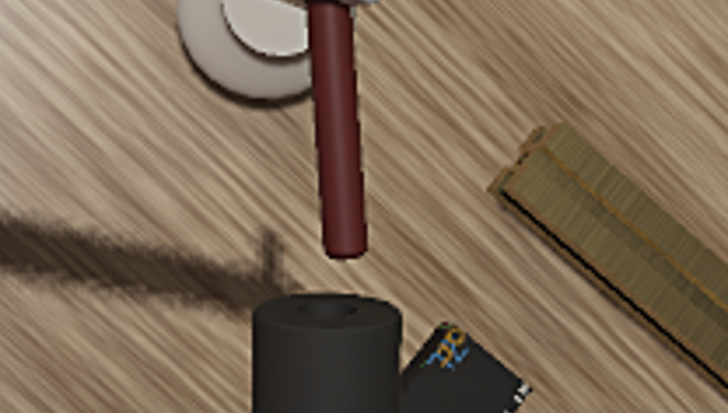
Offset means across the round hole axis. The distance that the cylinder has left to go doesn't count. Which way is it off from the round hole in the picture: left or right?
Right
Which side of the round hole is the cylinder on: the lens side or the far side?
the lens side
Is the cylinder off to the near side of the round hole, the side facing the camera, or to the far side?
near
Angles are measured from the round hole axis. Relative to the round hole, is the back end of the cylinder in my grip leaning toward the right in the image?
No
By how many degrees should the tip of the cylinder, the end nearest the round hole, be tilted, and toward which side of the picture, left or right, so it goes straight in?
5° to the left
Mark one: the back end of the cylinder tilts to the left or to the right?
left
